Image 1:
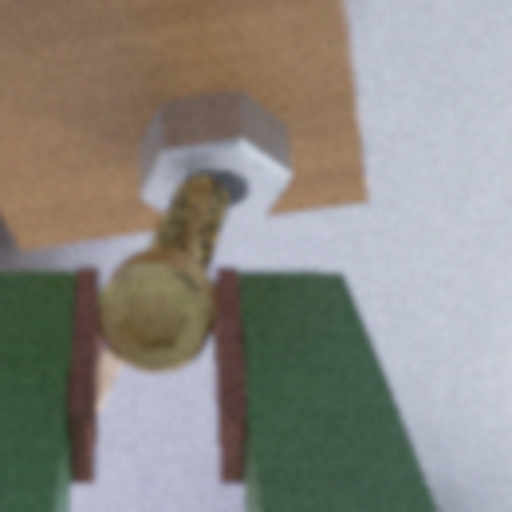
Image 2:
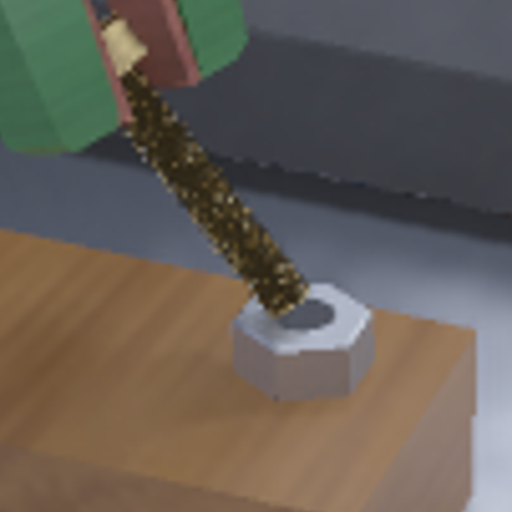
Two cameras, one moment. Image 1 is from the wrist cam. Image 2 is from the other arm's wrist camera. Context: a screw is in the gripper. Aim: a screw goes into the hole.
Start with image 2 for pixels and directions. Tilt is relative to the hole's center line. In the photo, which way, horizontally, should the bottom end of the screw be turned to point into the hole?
Left
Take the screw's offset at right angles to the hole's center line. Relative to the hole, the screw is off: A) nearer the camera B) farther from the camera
A
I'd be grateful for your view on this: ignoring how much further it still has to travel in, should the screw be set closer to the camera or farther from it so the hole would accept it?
farther
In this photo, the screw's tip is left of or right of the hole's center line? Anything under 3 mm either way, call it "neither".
neither
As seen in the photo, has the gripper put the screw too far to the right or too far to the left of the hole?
It has put it too far to the left.
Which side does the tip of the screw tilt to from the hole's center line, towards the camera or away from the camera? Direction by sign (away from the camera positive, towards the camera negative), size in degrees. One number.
-17
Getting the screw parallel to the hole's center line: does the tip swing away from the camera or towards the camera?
Away
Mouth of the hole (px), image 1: (214, 190)
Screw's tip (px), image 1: (201, 202)
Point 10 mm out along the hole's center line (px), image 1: (218, 289)
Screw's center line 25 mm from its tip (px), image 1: (160, 303)
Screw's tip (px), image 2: (291, 303)
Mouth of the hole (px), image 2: (302, 313)
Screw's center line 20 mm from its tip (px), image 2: (147, 120)
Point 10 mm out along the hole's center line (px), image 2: (299, 216)
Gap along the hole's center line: 1.5 mm
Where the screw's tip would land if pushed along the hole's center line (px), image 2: (291, 318)
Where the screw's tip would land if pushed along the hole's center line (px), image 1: (200, 187)
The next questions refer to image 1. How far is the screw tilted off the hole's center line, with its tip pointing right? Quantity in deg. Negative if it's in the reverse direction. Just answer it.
7
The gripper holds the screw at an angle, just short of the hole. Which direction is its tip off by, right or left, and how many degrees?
Right, 7 degrees
